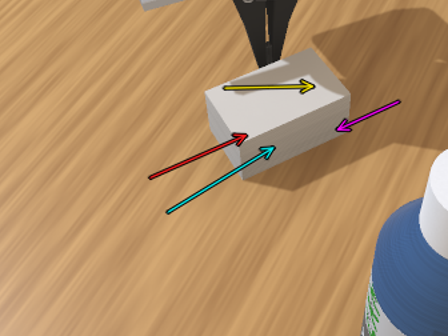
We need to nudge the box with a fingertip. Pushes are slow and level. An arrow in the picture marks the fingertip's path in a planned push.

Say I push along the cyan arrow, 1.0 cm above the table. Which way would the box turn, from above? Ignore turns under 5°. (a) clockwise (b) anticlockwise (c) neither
b
